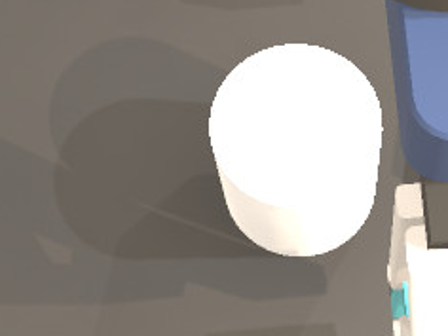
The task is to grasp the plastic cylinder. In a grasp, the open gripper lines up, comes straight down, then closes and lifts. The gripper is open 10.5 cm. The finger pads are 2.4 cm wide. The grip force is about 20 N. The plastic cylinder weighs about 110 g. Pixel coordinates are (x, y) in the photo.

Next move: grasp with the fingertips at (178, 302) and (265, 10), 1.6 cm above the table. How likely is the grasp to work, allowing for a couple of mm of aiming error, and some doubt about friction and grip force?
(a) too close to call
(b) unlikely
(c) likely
a
